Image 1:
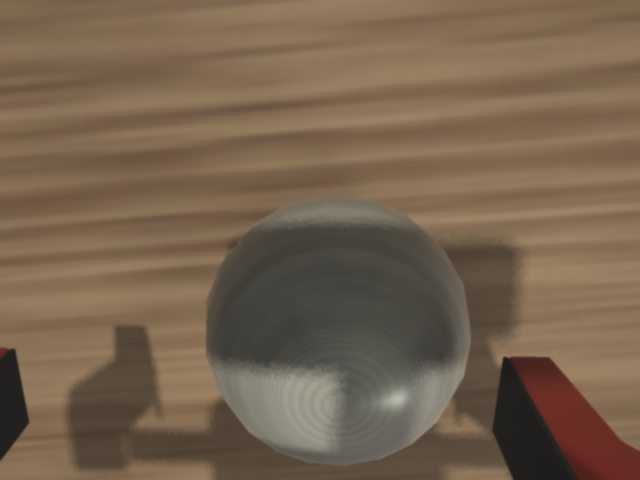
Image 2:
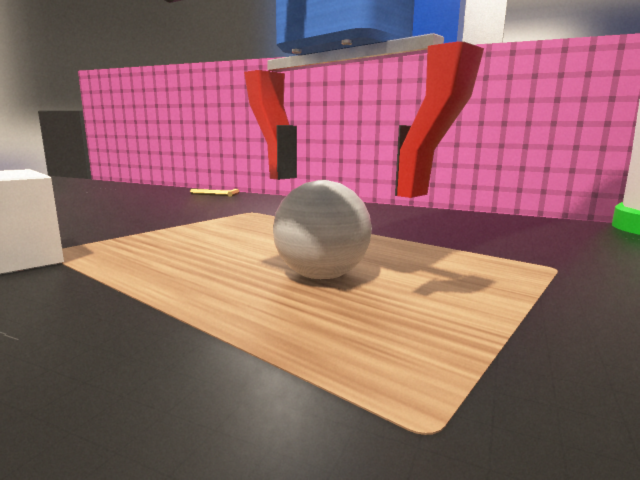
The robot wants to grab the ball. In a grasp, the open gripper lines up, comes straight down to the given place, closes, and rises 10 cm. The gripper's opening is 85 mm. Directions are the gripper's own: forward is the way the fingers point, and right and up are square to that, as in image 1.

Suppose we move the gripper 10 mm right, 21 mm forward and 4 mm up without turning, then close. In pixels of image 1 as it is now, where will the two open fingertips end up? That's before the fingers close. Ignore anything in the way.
(117, 314) and (519, 321)

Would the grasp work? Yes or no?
Yes

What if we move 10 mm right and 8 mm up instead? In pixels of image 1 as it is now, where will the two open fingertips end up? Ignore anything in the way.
(71, 346) and (558, 354)
